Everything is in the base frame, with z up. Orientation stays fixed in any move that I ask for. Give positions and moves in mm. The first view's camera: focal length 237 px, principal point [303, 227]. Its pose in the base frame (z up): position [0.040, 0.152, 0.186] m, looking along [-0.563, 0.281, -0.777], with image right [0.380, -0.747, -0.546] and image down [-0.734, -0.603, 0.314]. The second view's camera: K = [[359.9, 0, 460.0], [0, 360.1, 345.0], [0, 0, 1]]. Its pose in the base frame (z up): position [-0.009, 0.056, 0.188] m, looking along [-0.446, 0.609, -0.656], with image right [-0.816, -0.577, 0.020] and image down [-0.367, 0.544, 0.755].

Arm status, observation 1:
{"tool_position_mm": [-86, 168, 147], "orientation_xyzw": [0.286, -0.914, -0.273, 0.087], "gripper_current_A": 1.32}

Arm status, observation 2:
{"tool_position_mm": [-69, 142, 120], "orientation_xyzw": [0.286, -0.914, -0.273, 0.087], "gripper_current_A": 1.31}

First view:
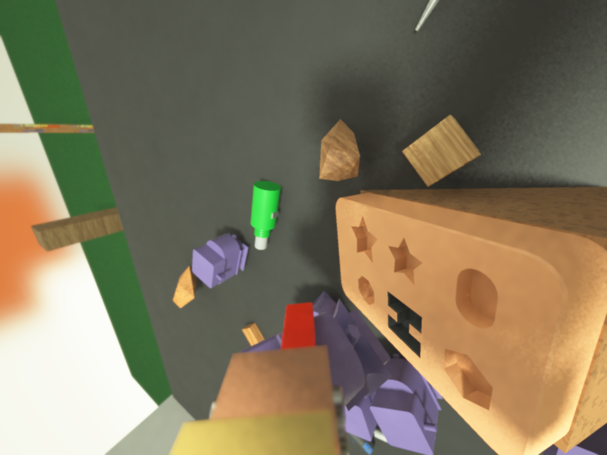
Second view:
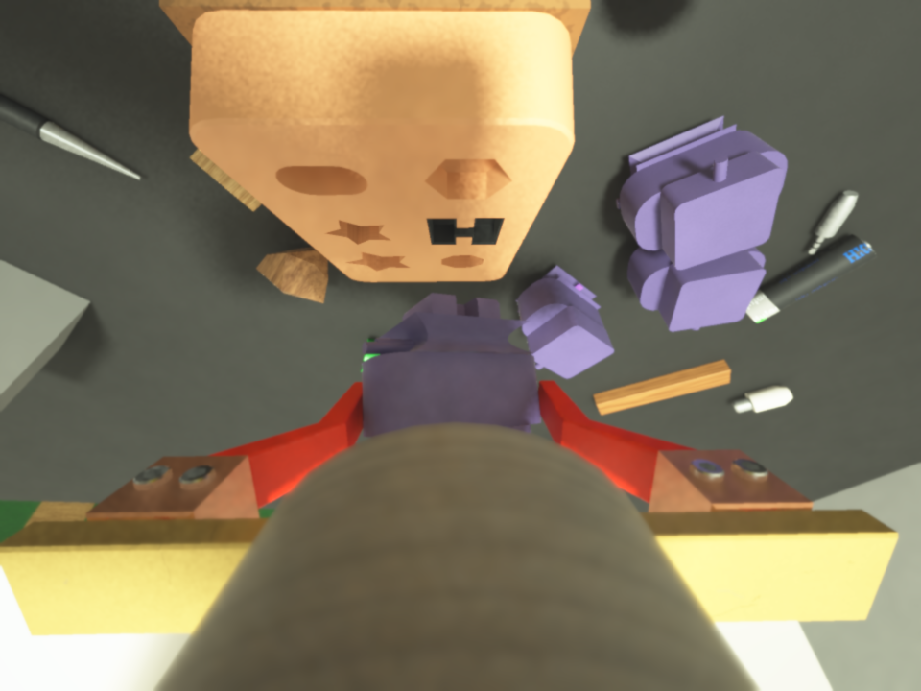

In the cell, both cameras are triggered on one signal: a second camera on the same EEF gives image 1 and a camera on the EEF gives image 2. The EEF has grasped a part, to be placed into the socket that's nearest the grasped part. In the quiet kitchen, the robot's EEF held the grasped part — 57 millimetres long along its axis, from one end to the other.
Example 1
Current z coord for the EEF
120 mm

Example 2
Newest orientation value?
[0.286, -0.914, -0.273, 0.087]

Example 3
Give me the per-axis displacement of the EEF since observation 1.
[17, -26, -27]

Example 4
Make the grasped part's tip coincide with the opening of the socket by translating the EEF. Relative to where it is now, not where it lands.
[1, -13, -29]
